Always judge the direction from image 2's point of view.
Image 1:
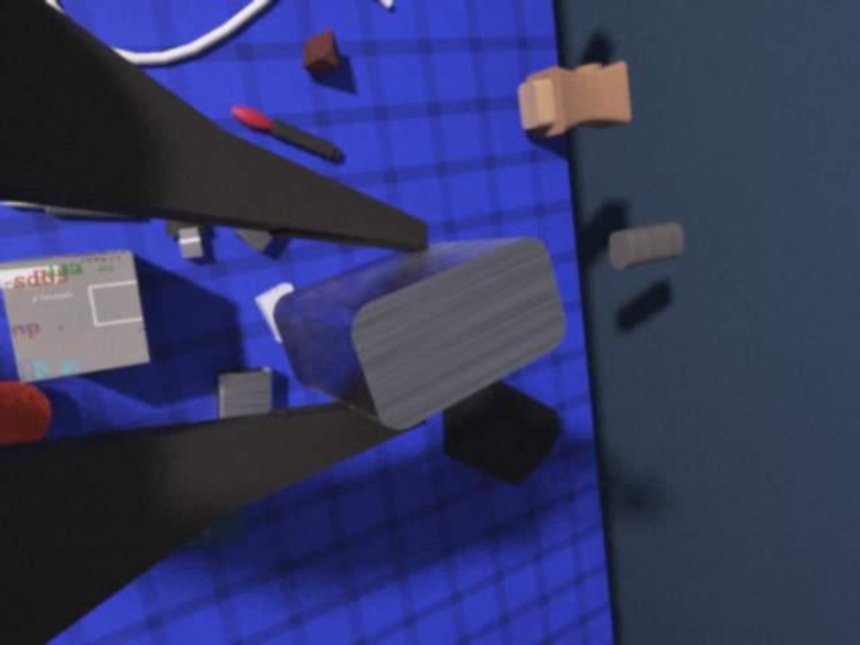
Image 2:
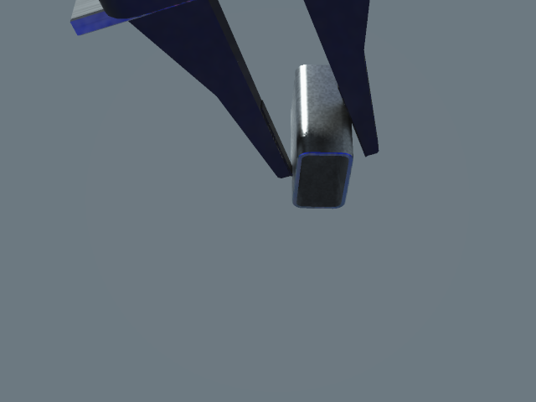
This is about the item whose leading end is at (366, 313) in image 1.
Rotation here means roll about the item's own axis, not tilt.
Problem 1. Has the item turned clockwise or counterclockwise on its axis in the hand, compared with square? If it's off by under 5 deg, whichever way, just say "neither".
clockwise
